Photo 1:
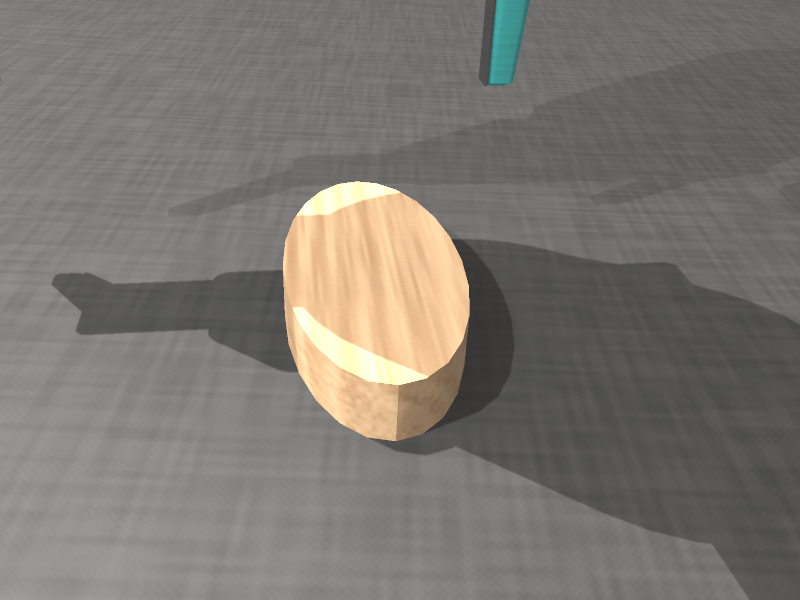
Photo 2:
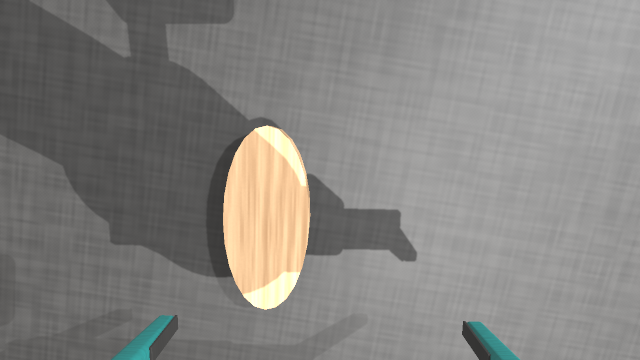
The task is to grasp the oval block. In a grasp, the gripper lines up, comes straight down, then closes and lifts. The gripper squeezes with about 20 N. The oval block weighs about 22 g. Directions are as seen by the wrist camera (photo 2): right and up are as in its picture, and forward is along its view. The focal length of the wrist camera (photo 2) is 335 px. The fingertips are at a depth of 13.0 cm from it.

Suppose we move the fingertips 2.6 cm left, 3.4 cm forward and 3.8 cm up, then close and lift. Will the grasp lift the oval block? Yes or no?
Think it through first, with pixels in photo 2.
Open fingertips: (153, 214) and (378, 218)
Their height above the table: 0.5 cm
Way in: clear.
The fingers overlap it by 0.8 cm from their tips.
Width at the pads: 3.9 cm
Once gripped, the pads press on it head-on.
Weight: about 22 g
Center of mass: (268, 217), 0.1 cm horizontally from the middle of where it's gripped
The pads can hold that.
Answer: Yes

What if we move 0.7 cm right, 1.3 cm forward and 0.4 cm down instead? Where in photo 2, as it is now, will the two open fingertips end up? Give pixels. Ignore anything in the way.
(207, 318) and (465, 324)

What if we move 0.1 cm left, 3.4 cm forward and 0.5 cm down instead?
(205, 301) and (430, 306)
